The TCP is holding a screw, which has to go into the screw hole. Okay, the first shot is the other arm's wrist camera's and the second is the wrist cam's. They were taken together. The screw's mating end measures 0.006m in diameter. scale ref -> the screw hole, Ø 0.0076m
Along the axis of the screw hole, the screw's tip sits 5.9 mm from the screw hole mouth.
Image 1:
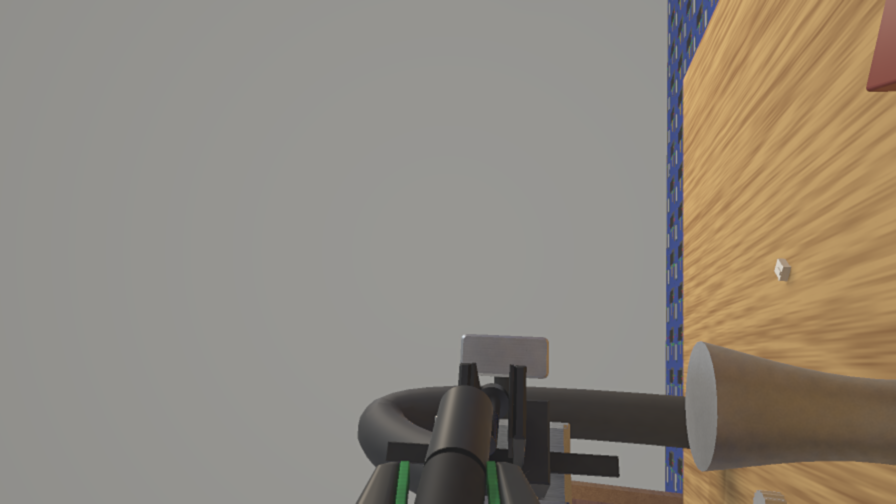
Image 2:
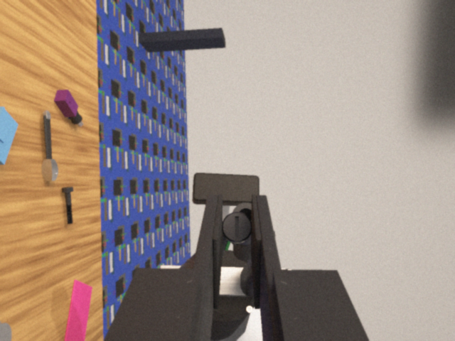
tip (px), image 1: [486, 445]
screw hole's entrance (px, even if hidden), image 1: [466, 409]
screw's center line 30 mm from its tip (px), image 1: [491, 407]
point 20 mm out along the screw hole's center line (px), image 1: [473, 370]
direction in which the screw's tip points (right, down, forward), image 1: [-0.12, 0.06, -0.99]
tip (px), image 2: [236, 239]
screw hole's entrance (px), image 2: [245, 215]
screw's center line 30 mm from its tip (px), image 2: [236, 229]
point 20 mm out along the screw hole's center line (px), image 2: [246, 197]
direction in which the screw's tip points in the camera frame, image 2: [0.01, 0.28, 0.96]
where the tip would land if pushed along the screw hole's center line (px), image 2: [236, 243]
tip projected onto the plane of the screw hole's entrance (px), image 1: [484, 459]
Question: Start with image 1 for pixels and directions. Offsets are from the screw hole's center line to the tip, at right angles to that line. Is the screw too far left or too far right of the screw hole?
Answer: right
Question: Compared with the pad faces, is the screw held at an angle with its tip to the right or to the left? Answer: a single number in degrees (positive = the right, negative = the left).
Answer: 0
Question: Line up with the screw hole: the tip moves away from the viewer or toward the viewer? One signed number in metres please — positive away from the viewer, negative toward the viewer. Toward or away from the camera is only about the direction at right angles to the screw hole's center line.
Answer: -0.0137
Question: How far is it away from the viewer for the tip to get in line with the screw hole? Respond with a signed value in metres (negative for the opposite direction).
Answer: -0.0137
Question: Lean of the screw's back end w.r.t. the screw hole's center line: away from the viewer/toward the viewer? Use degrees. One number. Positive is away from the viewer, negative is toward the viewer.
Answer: 13
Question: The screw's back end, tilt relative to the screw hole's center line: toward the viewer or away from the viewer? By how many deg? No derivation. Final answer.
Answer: away, 13°
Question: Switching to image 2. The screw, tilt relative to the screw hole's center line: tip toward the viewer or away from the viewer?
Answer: away
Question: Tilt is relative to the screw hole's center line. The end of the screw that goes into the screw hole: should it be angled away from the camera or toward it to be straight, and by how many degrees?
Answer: Toward the camera, 13°
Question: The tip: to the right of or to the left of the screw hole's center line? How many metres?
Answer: left, 0.0042 m
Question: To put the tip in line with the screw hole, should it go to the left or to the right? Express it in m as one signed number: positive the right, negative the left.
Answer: 0.0042
